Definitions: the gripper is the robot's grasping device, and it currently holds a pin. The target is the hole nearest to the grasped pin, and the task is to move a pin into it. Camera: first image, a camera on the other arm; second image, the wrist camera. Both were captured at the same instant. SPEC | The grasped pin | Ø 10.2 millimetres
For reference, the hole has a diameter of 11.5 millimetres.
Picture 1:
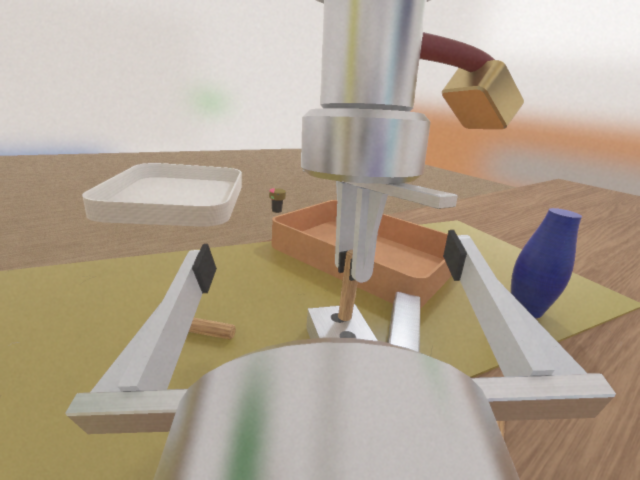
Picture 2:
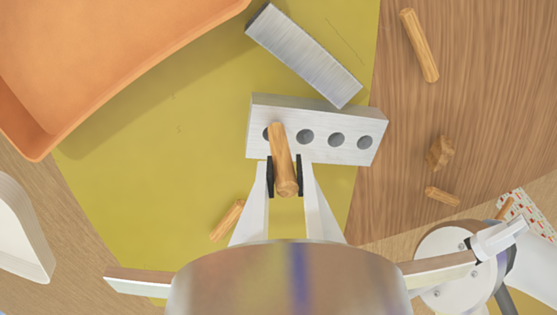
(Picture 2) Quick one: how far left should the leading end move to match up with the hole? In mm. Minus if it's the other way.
2.9

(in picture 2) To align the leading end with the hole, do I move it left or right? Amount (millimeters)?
left, 2.9 mm

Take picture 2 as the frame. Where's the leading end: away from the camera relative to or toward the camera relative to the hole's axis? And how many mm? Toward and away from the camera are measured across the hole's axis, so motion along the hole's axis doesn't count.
toward, 3.7 mm

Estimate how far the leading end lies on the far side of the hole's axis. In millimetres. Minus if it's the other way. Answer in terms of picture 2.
-3.7
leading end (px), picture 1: (344, 317)
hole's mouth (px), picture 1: (338, 317)
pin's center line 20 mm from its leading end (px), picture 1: (348, 294)
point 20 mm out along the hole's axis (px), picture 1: (341, 294)
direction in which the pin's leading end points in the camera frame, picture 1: [-0.09, 0.91, 0.40]
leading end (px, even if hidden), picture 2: (276, 128)
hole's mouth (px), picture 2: (272, 133)
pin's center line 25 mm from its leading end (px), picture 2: (280, 153)
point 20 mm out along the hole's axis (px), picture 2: (275, 153)
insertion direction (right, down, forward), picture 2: [-0.10, -0.60, 0.79]
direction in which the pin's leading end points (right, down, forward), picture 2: [-0.10, -0.60, 0.79]
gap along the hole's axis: 0.6 mm
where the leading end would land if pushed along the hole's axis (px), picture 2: (275, 127)
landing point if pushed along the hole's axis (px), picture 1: (344, 318)
